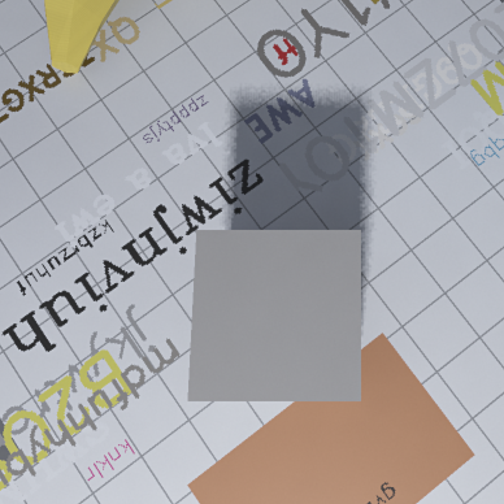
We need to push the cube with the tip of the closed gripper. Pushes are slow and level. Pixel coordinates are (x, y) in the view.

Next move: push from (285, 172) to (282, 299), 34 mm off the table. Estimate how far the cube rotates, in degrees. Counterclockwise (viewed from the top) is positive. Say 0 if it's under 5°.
0
